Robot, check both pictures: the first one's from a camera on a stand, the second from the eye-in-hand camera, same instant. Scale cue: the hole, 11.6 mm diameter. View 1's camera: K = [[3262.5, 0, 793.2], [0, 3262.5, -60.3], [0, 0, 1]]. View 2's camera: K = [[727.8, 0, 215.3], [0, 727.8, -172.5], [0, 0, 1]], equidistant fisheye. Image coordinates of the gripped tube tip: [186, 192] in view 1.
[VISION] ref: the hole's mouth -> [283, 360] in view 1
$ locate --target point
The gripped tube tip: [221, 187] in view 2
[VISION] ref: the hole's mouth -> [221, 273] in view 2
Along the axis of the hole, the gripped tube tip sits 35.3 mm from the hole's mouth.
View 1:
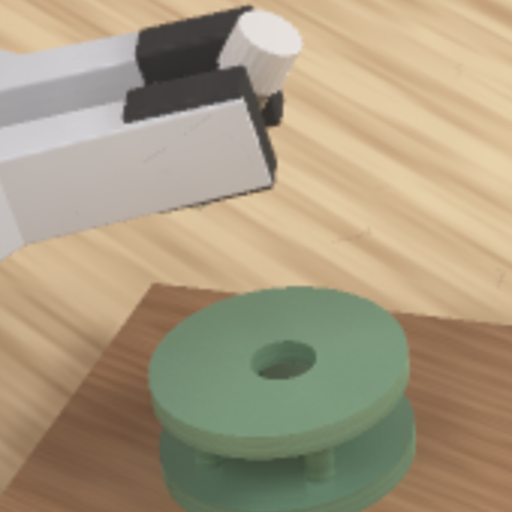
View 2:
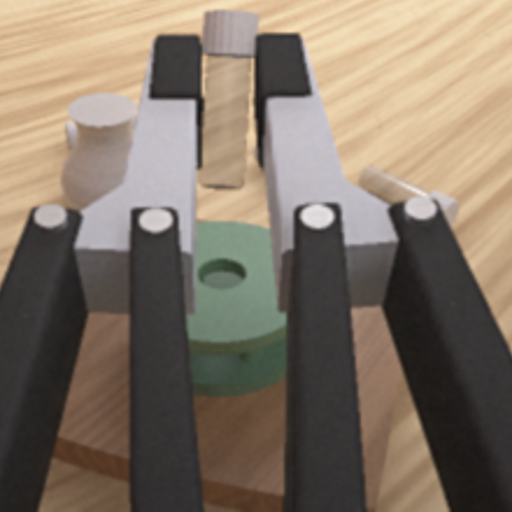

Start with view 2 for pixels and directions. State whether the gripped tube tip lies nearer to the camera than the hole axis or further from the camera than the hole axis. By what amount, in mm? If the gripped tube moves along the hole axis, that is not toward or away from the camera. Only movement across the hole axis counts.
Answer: nearer, 12.7 mm

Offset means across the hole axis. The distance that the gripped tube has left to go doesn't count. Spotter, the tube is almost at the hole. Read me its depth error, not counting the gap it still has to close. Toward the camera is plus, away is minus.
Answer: +12.7 mm

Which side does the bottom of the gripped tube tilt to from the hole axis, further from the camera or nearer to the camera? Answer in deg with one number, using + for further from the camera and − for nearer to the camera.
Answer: -29

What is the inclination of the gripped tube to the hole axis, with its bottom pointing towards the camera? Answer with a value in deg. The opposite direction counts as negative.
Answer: 29

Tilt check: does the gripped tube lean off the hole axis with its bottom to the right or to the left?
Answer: left

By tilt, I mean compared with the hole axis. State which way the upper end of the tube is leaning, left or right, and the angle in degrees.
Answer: Right, 4 degrees

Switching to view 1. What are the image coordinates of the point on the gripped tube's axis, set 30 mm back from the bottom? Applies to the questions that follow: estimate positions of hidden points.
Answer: [257, 59]

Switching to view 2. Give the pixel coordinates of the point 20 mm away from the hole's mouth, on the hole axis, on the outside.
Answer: [221, 209]

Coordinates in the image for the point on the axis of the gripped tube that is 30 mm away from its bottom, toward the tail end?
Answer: [230, 41]

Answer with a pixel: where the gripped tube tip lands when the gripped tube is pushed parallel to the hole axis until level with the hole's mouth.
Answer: [221, 309]

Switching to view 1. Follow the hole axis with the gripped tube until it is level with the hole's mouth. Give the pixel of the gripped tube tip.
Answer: [209, 364]
